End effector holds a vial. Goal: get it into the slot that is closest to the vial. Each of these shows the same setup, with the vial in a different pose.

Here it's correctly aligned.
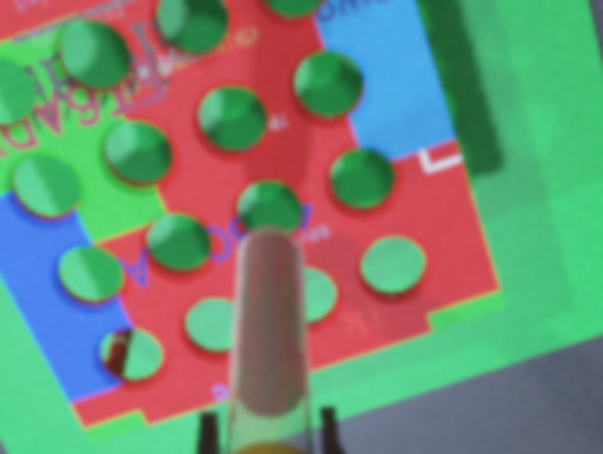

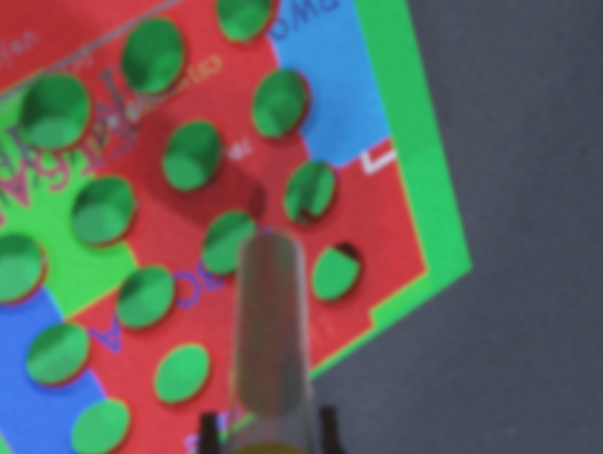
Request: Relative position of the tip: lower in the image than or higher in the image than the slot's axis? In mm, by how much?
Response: Higher, 2.3 mm
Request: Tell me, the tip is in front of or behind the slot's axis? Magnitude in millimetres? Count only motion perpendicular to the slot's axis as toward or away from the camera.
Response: Behind, 0.1 mm
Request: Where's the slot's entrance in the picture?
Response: (235, 246)
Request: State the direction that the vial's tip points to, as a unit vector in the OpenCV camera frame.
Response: [-0.06, -0.56, 0.83]
